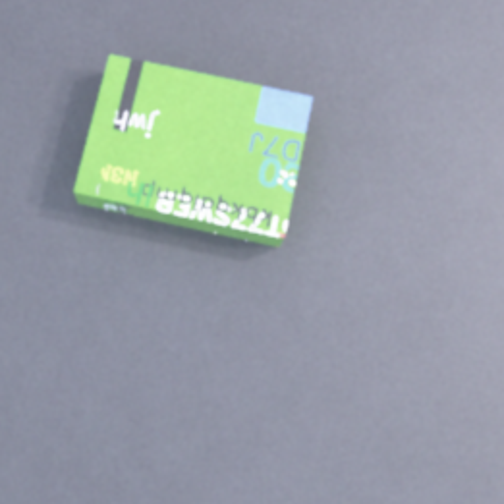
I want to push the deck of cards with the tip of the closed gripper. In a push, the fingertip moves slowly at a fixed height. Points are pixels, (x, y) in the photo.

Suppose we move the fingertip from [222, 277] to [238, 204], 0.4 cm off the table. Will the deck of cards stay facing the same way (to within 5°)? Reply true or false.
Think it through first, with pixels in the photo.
In the photo, it goes mostly up.
The center of mass is at [194, 150].
The push's line passes right of the center of mass.
Pushing up, right of the center of mass, turns it counterclockwise.
Answer: false
